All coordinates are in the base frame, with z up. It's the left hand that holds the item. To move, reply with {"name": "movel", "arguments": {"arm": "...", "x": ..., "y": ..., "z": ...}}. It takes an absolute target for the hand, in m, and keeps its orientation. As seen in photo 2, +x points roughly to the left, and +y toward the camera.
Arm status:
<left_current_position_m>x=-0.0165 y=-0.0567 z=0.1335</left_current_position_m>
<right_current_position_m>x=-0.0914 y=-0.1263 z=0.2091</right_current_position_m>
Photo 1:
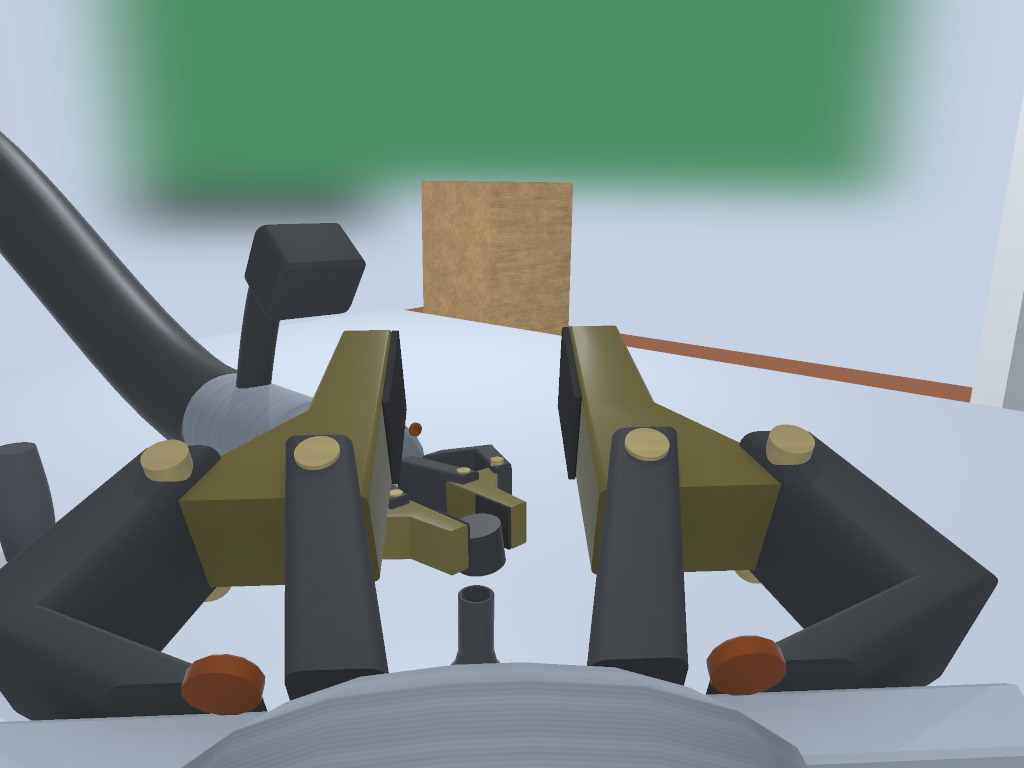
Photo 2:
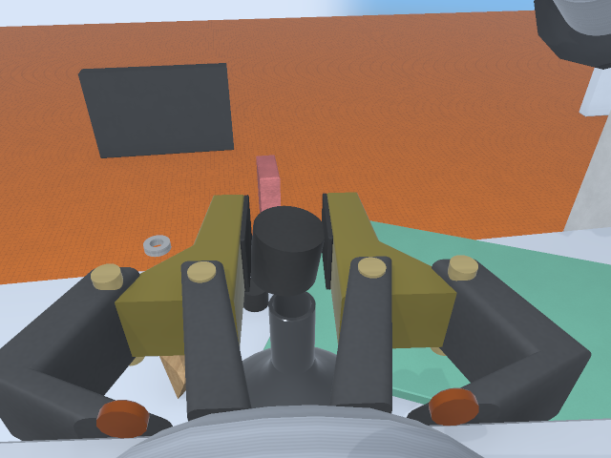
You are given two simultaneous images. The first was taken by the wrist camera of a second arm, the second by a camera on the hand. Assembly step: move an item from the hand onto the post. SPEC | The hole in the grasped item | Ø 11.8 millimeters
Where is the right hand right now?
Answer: x=-0.0914 y=-0.1263 z=0.2091

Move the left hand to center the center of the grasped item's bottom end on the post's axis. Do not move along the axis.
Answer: {"name": "movel", "arguments": {"arm": "left", "x": -0.0184, "y": -0.0564, "z": 0.1335}}

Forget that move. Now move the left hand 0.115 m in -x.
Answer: {"name": "movel", "arguments": {"arm": "left", "x": -0.1315, "y": -0.0567, "z": 0.1335}}
